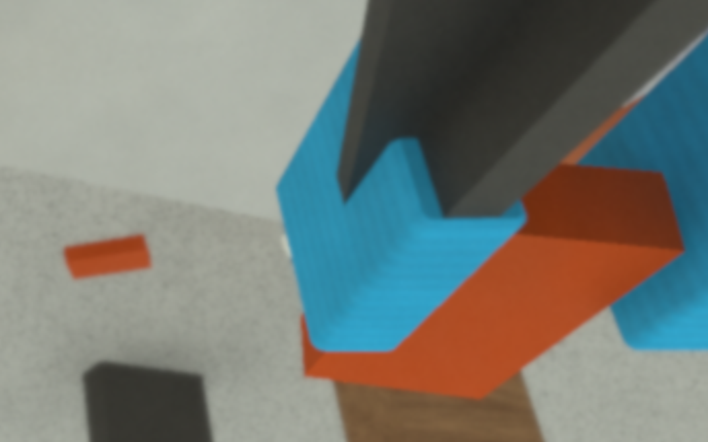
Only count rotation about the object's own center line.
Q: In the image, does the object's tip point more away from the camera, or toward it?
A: Away
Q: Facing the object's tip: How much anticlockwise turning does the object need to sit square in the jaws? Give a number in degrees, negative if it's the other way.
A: -8.2
